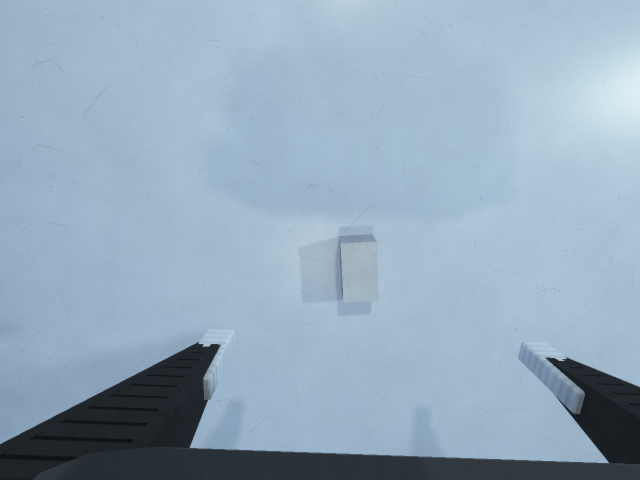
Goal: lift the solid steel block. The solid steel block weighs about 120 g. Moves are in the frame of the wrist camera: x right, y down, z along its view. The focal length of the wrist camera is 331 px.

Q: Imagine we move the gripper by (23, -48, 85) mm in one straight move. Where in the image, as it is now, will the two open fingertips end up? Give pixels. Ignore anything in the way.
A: (308, 218) and (472, 225)

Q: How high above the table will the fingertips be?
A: 10 mm

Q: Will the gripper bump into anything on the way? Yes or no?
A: No

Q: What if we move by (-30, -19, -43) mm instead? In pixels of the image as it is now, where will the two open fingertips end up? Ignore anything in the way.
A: (46, 309) and (502, 328)

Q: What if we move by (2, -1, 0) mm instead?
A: (241, 336) and (525, 348)

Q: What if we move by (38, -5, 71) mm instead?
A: (335, 293) and (511, 300)
